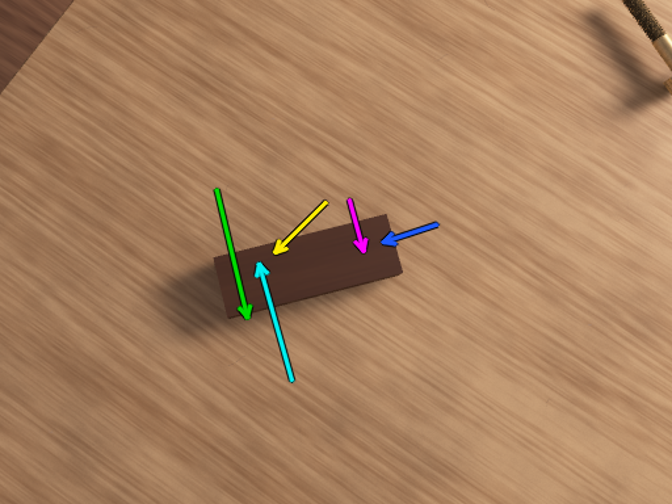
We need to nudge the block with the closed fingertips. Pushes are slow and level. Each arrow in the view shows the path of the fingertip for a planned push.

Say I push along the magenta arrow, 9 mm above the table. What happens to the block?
It slides, and turns clockwise by about 25° (seen from above).
